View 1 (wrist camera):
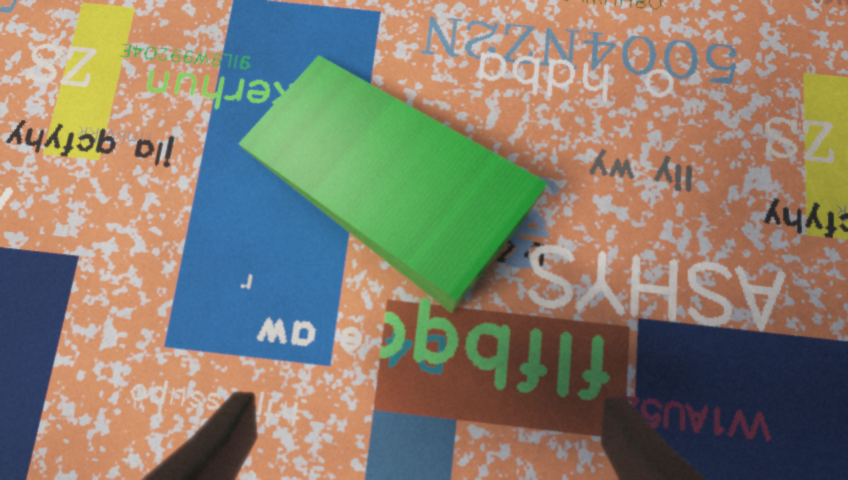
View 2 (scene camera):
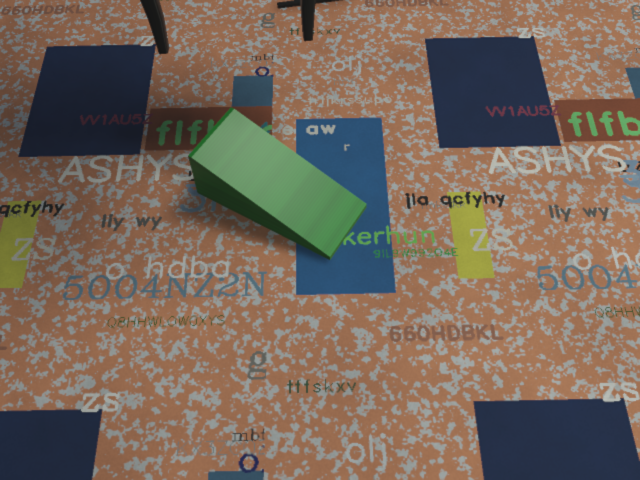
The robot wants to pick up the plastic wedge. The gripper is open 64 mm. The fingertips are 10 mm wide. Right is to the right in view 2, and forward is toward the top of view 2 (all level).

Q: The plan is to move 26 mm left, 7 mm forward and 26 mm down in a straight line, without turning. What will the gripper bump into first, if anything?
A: Nothing
